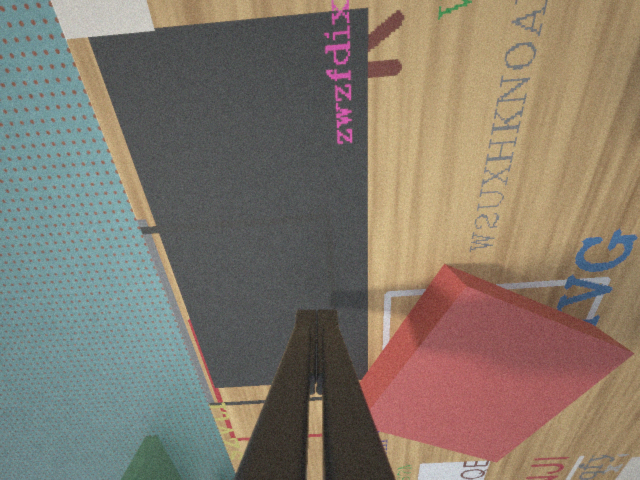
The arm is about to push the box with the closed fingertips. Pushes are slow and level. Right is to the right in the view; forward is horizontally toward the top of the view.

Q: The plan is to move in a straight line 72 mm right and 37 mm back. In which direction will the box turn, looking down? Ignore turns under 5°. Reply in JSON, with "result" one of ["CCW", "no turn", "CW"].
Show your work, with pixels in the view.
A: The push goes from [316, 318] to [447, 370].
In the view, it goes mostly right.
The center of mass is at [473, 375]. Projected to the push's height, it's at [478, 382].
The push's line passes through the center of mass.
Pushing right, through the center of mass, slides it with almost no turn.
Answer: {"result": "no turn"}

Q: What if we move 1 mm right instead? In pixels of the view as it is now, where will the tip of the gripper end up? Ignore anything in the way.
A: [318, 318]

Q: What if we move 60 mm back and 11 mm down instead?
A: [317, 380]

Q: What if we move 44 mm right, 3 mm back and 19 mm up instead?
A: [418, 353]

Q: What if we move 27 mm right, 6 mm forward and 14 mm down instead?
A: [366, 290]

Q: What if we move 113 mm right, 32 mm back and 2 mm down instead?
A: [519, 360]
